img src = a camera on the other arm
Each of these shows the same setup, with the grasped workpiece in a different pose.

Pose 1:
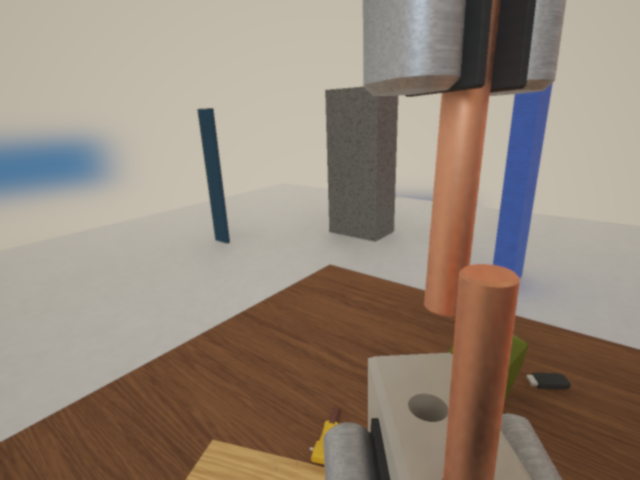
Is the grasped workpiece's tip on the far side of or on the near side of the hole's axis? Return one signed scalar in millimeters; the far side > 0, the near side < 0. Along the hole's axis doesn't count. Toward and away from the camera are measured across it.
-1
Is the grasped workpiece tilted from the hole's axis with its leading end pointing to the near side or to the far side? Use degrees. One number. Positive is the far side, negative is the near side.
-2.0
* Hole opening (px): (428, 407)
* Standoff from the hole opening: 22 mm

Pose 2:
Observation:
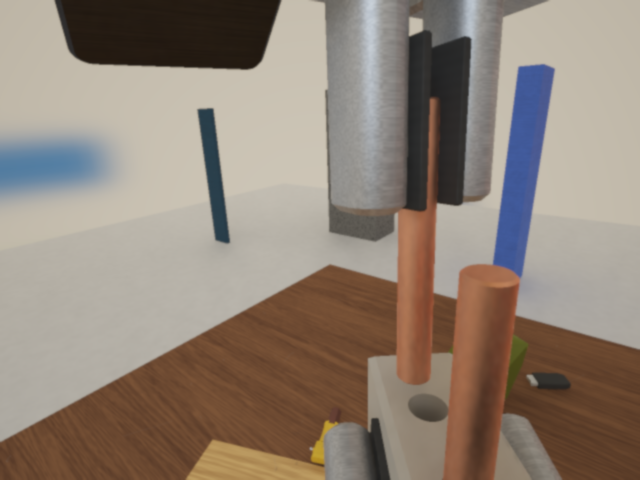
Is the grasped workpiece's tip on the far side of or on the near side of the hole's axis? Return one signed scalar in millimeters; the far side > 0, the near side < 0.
3
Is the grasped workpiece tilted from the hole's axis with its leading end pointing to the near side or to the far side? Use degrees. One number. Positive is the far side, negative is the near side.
-2.8
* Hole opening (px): (428, 407)
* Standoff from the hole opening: 4 mm

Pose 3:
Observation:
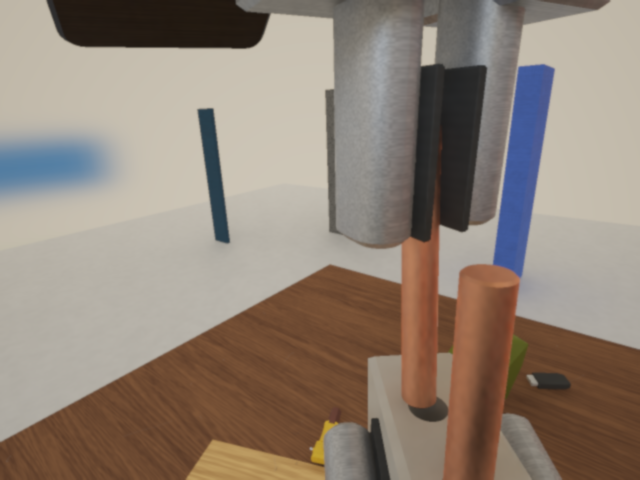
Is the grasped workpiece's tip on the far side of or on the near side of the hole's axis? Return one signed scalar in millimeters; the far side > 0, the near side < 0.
1
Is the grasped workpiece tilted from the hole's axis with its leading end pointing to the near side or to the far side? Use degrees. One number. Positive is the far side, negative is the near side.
-4.4
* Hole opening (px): (428, 407)
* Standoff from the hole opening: 0 mm

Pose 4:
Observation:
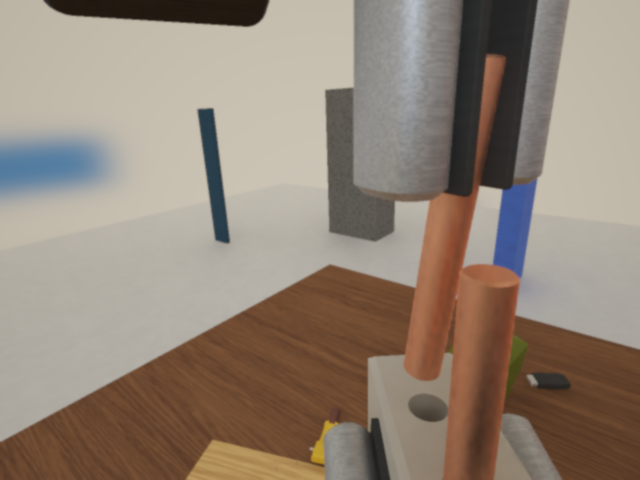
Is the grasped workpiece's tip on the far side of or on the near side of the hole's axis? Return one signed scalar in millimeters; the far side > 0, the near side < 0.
-1
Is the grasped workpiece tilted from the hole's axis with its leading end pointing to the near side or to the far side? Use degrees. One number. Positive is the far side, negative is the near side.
4.7
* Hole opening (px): (428, 407)
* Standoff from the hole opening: 9 mm

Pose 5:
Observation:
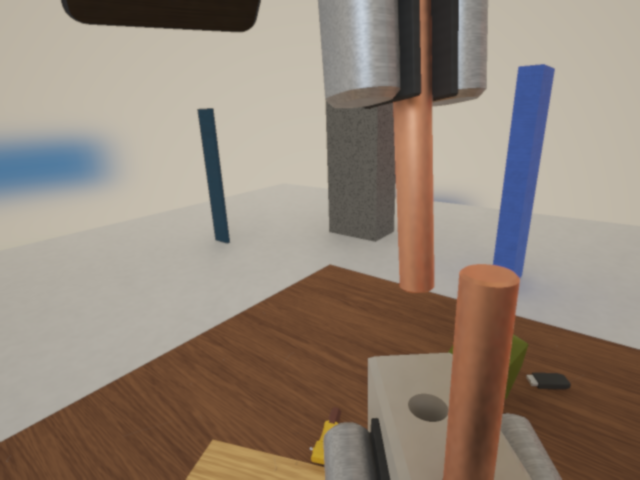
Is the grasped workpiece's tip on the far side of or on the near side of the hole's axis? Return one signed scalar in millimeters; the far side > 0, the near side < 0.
7
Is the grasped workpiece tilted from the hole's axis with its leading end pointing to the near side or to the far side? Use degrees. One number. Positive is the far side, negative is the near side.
-3.3
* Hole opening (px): (428, 407)
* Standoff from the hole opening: 21 mm

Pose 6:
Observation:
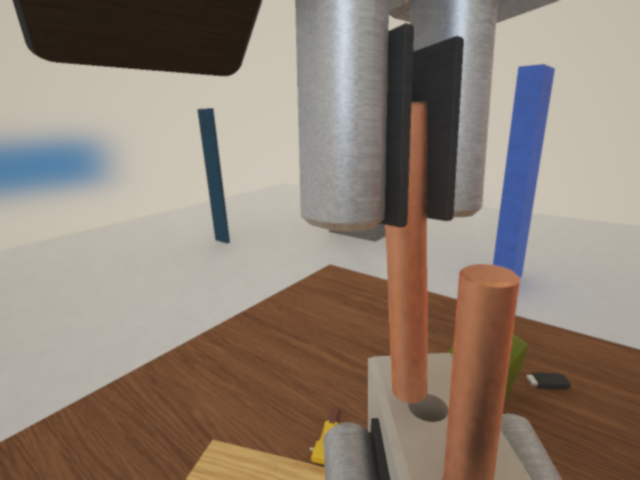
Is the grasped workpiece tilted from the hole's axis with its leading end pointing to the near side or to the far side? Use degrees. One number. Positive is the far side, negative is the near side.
2.8
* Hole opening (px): (428, 407)
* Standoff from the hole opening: 3 mm

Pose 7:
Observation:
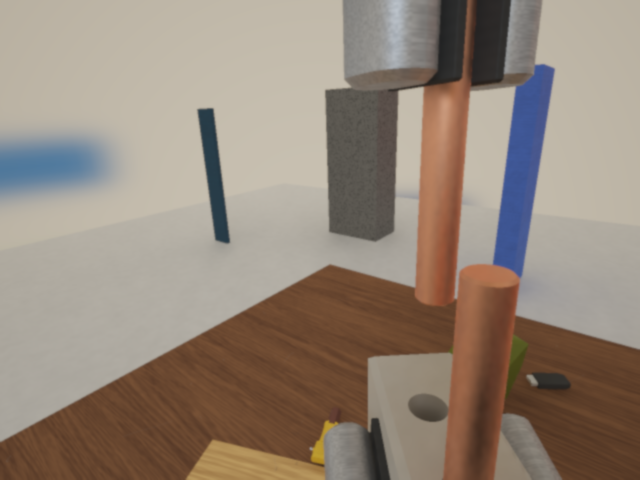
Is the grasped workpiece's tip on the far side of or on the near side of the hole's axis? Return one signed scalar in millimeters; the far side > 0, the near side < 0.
0
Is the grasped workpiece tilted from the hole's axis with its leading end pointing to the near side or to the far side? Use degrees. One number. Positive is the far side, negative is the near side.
0.0
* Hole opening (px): (428, 407)
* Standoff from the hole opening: 23 mm

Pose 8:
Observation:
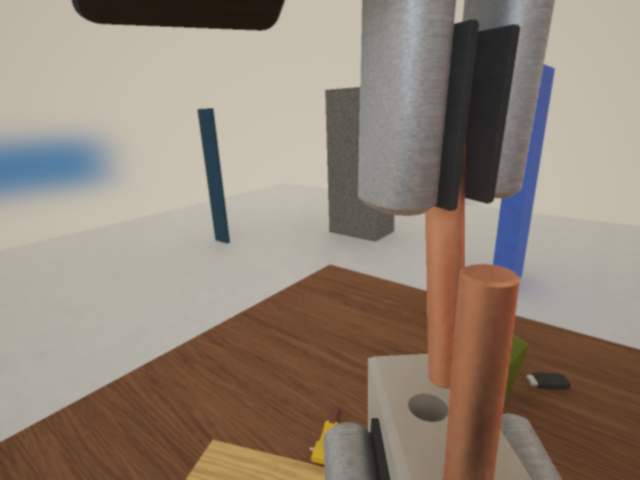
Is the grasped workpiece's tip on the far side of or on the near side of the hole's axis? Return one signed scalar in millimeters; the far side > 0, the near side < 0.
2
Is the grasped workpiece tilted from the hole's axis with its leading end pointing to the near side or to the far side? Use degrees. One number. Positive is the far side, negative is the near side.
-5.2
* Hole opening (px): (428, 407)
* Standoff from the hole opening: 6 mm
